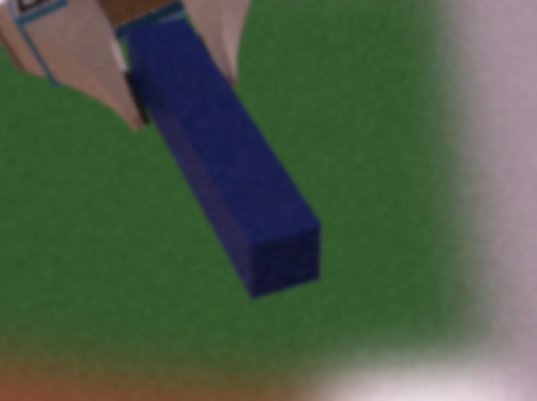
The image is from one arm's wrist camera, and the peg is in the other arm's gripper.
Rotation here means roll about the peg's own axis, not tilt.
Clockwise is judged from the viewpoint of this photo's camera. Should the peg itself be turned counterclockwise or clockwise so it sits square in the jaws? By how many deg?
Counterclockwise, 18°
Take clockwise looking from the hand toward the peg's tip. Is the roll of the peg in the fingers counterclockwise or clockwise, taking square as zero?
Counterclockwise
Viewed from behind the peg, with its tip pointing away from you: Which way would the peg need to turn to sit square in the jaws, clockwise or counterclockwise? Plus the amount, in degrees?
Clockwise, 18°
